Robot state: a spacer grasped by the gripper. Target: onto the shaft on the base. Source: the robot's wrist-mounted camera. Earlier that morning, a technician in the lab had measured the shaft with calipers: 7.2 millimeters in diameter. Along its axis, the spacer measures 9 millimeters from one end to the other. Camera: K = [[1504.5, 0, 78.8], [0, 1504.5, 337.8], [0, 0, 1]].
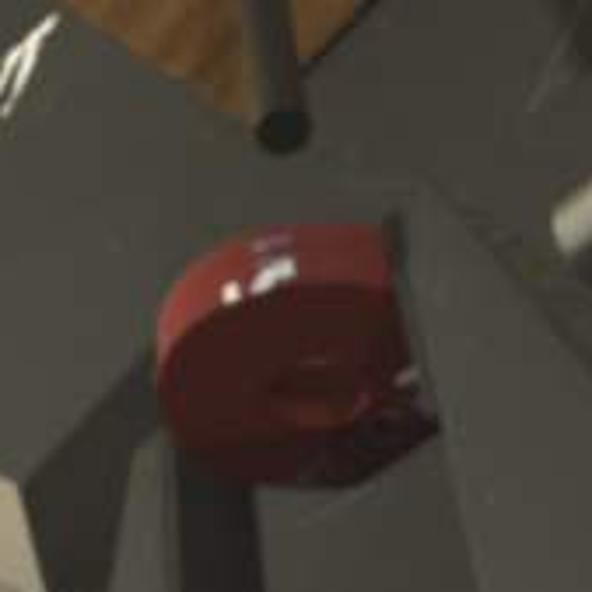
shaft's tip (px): [283, 132]
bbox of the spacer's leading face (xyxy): [158, 218, 472, 430]
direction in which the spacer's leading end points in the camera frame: [0.06, -0.74, 0.67]
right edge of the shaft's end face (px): [311, 127]
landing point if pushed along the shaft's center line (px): [282, 132]
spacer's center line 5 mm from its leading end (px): [315, 367]
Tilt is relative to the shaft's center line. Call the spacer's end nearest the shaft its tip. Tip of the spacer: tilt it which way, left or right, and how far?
4° to the left
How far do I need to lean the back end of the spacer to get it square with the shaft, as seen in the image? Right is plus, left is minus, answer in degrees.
4°
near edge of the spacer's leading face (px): [295, 220]
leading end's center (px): [313, 332]
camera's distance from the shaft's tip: 19.2 cm
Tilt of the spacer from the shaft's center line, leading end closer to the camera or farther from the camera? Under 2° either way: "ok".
closer
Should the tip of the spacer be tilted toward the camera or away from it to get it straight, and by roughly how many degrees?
Away from the camera, 5°
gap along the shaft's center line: 37 mm
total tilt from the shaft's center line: 6°
